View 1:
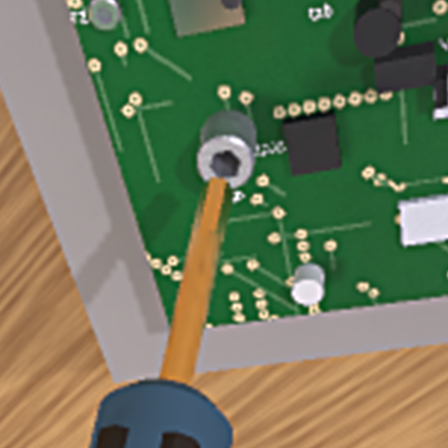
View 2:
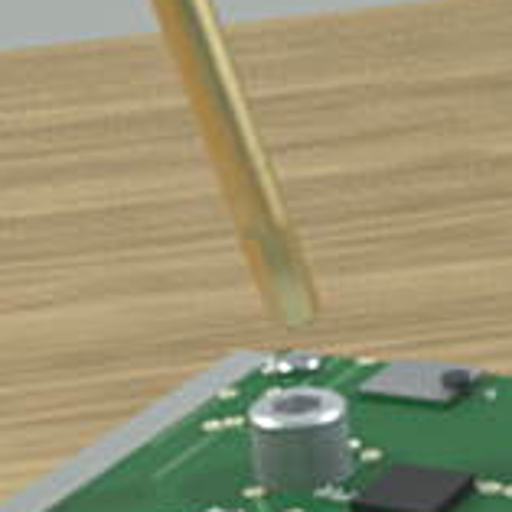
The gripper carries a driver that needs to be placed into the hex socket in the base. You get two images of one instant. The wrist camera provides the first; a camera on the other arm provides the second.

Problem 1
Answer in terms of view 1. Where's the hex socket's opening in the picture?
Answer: (225, 164)
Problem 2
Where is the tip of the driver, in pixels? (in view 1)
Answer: (218, 187)
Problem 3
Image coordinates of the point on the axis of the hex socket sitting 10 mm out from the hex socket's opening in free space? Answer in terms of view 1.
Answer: (219, 205)
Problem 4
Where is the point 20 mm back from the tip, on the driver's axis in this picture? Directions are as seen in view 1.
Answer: (194, 296)
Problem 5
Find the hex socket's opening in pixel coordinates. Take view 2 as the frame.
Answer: (297, 404)
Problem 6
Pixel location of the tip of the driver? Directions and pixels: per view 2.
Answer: (298, 319)
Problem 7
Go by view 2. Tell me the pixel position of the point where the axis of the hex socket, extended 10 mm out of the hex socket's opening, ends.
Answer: (286, 304)
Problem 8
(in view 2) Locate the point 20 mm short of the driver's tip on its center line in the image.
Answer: (227, 125)
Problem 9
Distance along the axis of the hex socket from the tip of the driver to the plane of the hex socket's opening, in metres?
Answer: 0.0079 m
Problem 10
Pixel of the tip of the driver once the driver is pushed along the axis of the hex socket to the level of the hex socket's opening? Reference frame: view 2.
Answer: (306, 397)
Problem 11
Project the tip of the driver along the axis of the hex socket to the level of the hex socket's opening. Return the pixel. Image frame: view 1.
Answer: (223, 154)
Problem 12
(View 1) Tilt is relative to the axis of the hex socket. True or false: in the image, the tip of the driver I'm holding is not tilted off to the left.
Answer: True
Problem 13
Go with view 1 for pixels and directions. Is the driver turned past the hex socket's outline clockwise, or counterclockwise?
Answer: clockwise
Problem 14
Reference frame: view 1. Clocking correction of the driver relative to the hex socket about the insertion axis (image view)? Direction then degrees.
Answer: CCW 17 deg
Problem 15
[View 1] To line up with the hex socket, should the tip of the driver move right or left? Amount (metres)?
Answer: 0.0006 m right
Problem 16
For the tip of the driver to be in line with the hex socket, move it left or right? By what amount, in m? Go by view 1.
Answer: 0.0006 m right
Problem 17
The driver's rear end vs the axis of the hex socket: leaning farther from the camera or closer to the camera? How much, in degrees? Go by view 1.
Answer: 13° farther
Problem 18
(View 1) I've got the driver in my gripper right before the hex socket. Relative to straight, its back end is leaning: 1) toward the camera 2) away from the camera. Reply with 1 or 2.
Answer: 2
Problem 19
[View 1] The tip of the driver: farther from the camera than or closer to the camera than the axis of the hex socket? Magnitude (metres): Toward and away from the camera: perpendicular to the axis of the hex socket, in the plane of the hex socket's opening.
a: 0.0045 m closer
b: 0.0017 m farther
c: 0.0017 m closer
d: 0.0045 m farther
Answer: c
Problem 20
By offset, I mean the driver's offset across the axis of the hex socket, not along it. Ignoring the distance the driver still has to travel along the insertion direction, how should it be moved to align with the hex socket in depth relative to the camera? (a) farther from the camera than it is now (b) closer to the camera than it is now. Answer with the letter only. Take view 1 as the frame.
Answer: a
